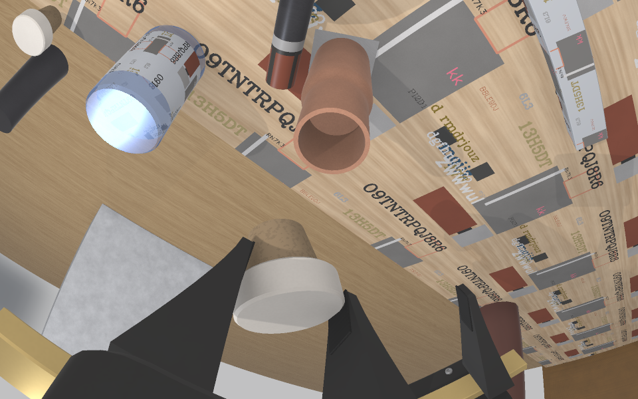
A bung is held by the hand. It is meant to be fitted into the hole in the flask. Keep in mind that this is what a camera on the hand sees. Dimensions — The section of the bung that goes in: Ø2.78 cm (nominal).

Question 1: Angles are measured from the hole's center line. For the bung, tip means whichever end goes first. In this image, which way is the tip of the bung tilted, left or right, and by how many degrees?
Left, 19 degrees

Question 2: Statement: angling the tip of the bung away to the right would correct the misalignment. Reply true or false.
true

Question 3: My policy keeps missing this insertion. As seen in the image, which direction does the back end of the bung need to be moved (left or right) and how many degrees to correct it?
Left, 19 degrees

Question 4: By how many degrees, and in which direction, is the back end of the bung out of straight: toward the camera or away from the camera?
8°, away from the camera

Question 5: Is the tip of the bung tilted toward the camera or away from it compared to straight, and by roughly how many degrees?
Toward the camera, 8°

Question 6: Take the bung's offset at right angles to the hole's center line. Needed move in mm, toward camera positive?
25.5 mm

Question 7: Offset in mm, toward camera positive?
-25.5 mm

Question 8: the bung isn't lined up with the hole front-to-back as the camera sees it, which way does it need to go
forward, toward the camera

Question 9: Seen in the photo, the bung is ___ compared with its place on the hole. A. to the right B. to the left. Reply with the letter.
B
